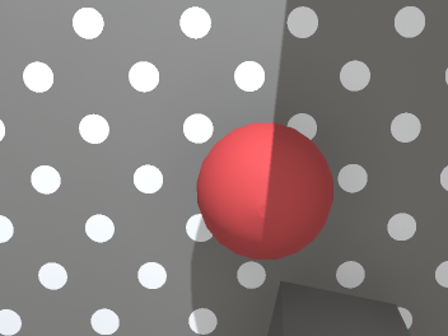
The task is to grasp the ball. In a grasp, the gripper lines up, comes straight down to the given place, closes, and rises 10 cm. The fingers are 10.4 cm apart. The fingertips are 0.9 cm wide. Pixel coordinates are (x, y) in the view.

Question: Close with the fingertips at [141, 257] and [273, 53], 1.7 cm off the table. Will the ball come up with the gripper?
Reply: No.
